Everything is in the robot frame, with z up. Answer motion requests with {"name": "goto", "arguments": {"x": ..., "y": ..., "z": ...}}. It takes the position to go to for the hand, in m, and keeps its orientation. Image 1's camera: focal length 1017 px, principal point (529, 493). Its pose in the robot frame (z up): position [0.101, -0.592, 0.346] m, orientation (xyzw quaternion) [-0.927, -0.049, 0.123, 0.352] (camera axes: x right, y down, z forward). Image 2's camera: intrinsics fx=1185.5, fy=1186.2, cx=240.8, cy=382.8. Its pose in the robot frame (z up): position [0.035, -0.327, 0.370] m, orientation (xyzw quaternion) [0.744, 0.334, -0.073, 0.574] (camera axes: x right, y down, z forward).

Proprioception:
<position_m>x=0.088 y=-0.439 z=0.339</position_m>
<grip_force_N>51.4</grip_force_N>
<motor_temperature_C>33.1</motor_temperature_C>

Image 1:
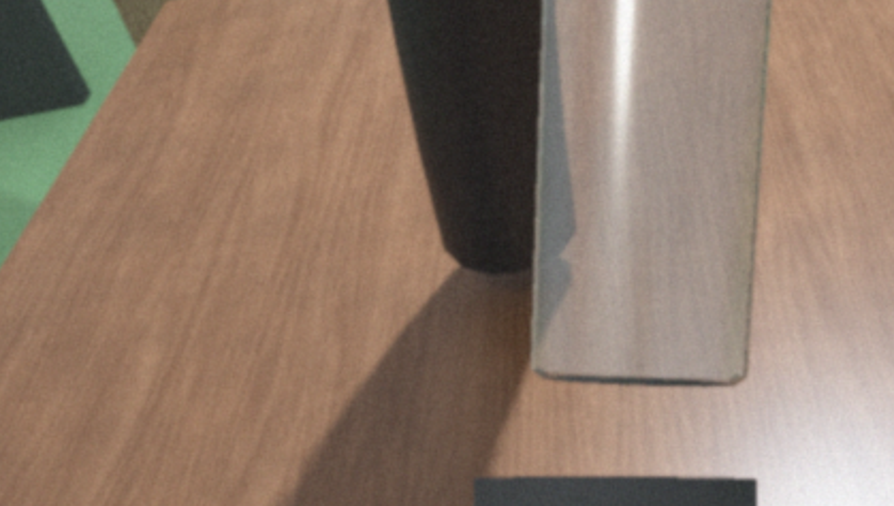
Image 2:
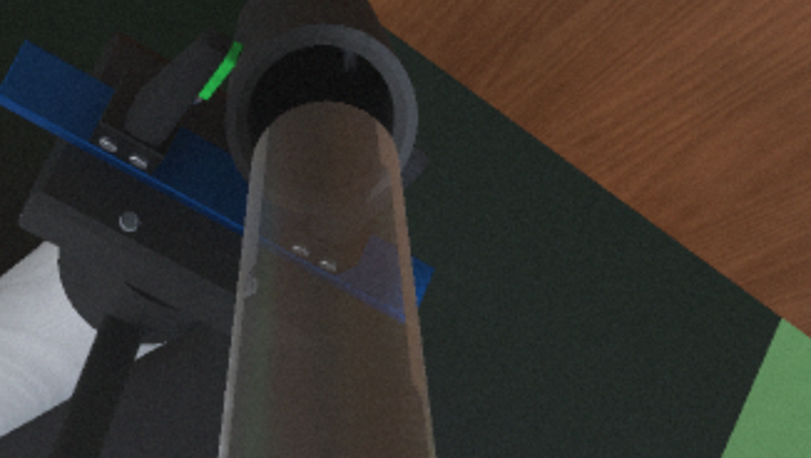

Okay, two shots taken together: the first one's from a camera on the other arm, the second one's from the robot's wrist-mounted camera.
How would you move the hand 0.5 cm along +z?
{"name": "goto", "arguments": {"x": 0.088, "y": -0.439, "z": 0.344}}

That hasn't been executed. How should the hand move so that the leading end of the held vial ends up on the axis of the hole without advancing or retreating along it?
{"name": "goto", "arguments": {"x": 0.084, "y": -0.436, "z": 0.336}}
